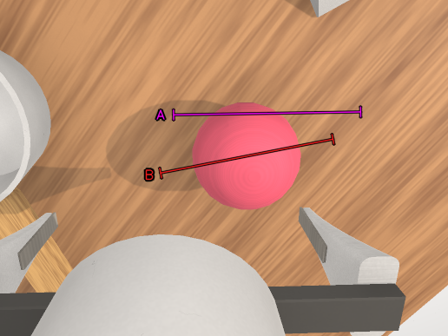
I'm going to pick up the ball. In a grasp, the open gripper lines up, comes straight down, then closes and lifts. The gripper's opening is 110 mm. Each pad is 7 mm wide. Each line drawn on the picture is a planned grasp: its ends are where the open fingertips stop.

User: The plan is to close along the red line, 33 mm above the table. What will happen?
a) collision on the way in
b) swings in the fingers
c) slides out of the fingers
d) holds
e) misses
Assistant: d
